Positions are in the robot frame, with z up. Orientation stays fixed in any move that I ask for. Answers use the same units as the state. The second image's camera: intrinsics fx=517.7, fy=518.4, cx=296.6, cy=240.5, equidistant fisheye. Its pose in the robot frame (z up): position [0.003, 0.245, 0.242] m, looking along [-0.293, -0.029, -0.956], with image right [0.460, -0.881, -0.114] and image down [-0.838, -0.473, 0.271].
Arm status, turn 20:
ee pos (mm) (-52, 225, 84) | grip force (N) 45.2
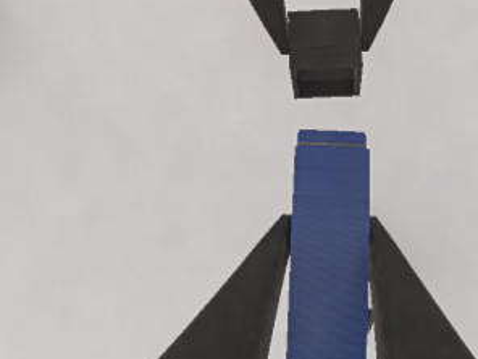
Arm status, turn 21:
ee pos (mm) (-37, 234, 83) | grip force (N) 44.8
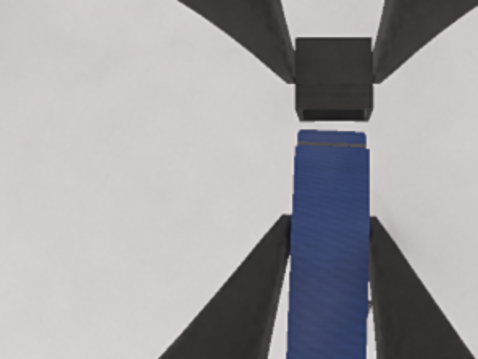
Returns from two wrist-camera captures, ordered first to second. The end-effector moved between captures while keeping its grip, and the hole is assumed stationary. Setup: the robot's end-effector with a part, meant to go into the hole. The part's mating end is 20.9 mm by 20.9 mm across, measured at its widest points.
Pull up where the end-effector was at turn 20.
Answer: (-52, 225, 84)
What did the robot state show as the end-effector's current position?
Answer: (-37, 234, 83)
